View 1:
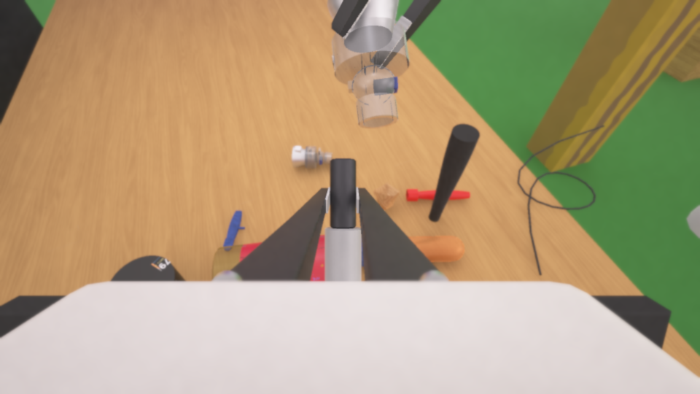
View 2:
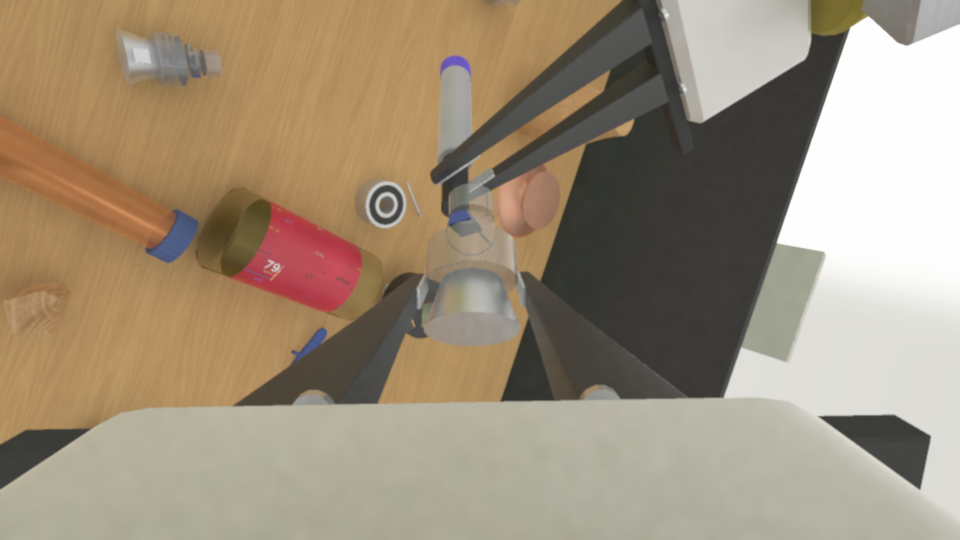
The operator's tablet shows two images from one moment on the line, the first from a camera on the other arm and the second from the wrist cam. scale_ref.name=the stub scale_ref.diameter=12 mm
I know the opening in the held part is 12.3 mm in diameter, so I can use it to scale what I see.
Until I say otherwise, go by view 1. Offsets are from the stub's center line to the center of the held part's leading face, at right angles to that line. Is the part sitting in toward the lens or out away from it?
in
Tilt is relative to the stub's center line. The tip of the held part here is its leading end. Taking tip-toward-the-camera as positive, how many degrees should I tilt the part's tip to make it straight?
-4.6 degrees
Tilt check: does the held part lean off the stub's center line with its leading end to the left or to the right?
Right
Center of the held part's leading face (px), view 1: [378, 122]
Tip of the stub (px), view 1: [343, 159]
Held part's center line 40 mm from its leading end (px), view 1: [366, 29]
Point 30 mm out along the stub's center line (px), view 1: [343, 94]
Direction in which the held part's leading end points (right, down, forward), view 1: [0.11, 0.99, -0.09]
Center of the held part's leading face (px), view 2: [471, 197]
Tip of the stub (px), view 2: [455, 210]
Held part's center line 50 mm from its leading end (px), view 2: [472, 322]
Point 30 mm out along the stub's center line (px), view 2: [454, 267]
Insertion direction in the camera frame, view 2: [-0.03, -0.81, 0.59]
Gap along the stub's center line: 13.2 mm
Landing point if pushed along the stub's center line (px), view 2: [470, 172]
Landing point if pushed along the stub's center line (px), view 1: [378, 154]
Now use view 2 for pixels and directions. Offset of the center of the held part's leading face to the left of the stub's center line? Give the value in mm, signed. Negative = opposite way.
-6.5
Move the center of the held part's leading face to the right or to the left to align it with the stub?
Left
